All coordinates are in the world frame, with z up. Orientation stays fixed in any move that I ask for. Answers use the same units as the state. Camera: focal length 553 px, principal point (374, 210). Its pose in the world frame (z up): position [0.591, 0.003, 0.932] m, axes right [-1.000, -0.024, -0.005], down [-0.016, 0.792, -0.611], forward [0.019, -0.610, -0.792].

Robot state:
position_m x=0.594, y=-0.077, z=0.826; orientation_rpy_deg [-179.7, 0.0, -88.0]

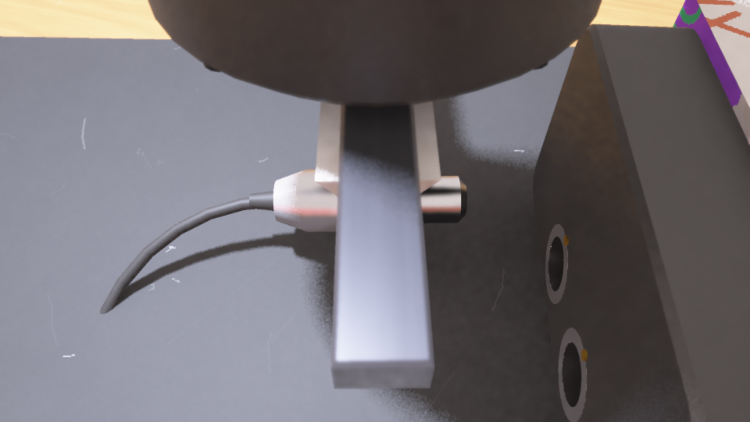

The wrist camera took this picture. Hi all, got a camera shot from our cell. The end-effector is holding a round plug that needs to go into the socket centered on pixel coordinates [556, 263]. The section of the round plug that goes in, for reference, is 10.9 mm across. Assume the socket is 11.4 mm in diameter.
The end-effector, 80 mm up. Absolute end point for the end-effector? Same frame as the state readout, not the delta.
x=0.594, y=-0.077, z=0.906
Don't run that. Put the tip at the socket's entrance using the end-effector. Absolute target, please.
x=0.576, y=-0.059, z=0.827
